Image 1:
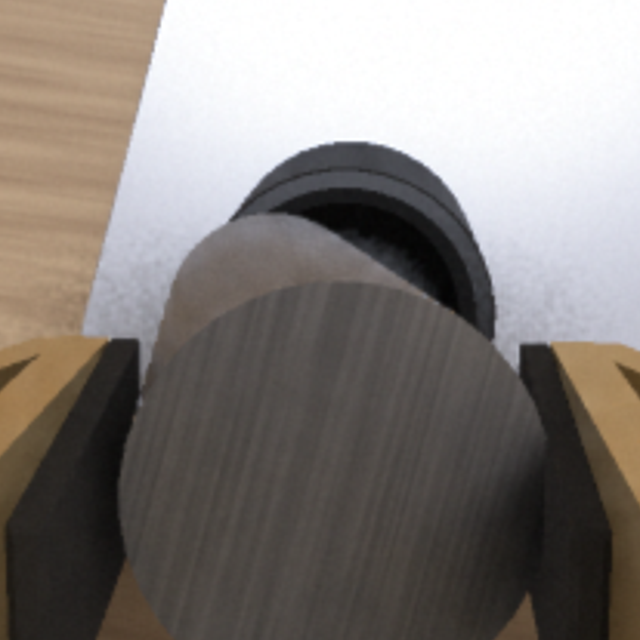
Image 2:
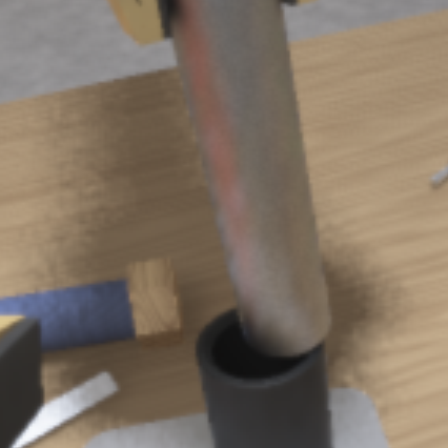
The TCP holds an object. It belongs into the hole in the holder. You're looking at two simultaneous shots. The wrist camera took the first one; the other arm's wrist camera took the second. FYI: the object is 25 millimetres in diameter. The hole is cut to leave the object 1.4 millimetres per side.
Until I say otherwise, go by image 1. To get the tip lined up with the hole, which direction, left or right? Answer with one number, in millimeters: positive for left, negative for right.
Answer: -9

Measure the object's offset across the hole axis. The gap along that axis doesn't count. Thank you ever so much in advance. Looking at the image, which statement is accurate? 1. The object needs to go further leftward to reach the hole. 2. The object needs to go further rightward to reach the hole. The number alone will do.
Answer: 2

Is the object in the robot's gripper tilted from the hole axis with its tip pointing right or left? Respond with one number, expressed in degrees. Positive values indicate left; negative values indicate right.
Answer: 5

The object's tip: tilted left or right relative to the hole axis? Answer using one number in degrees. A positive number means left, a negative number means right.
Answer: 5

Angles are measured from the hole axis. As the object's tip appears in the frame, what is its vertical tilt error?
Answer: Tip tilted down

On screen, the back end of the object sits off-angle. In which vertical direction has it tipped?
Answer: Up

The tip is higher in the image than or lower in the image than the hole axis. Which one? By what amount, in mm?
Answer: Higher, 1 mm
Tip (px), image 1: [271, 317]
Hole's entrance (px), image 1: [344, 318]
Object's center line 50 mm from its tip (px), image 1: [288, 363]
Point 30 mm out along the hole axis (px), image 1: [339, 361]
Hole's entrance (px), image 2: [259, 341]
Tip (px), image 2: [286, 324]
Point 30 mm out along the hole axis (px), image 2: [247, 255]
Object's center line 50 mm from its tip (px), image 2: [258, 182]
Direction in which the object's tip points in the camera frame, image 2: [0.13, 0.71, 0.70]
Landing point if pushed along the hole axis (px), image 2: [287, 332]
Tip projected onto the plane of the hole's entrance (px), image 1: [273, 313]

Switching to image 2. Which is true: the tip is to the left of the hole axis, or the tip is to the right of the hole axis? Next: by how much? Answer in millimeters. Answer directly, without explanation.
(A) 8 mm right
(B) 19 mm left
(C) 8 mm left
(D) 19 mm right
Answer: A

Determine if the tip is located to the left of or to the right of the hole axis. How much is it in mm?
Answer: Right, 8 mm
